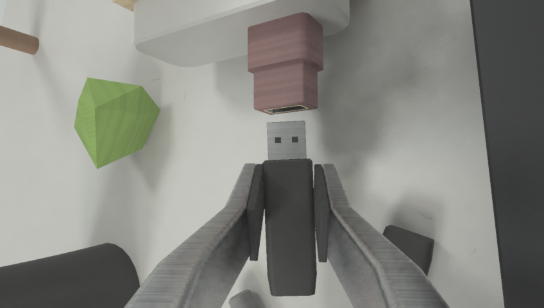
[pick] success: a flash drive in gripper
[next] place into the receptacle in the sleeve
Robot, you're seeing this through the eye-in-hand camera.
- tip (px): (285, 121)
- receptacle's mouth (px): (285, 109)
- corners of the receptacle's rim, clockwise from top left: (265, 110), (299, 105), (306, 108), (273, 112)
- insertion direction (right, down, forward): [-0.01, -1.00, 0.10]
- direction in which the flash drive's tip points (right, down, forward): [-0.04, -1.00, -0.03]
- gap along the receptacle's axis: 4.4 mm
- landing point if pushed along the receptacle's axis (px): (285, 108)
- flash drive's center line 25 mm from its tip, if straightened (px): (286, 201)
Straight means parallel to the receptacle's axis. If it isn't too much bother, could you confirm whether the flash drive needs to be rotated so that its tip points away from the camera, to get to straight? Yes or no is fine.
Yes
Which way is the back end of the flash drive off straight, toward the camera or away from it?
Away from the camera, by 7°.
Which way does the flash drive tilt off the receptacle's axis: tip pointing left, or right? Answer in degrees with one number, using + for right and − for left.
-2
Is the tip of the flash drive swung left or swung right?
It's swung left.
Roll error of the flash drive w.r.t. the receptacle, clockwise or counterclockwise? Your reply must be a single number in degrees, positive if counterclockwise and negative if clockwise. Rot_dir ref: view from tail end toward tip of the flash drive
-28
